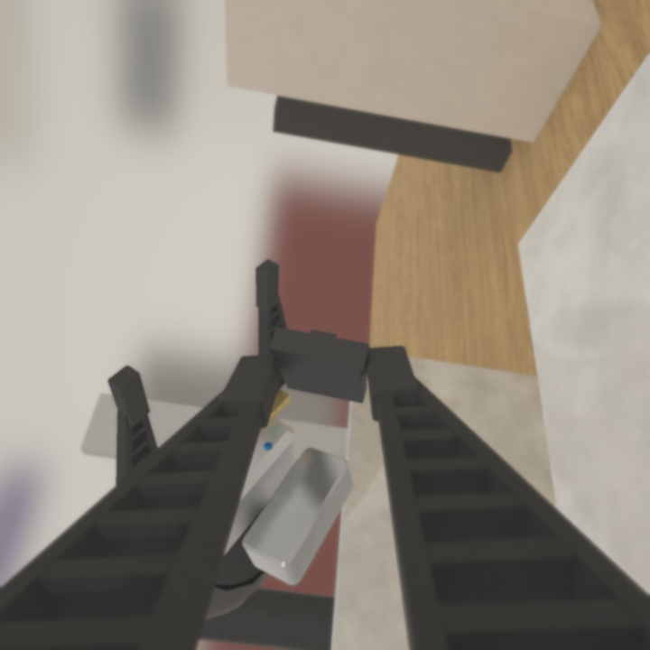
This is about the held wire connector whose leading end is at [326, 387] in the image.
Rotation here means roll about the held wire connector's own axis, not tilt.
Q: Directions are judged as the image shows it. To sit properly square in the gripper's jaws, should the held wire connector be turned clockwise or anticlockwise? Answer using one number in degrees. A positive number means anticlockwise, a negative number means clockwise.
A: 16

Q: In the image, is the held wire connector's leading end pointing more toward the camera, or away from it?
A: Away

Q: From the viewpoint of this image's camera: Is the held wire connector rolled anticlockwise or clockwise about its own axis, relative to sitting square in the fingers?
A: Clockwise
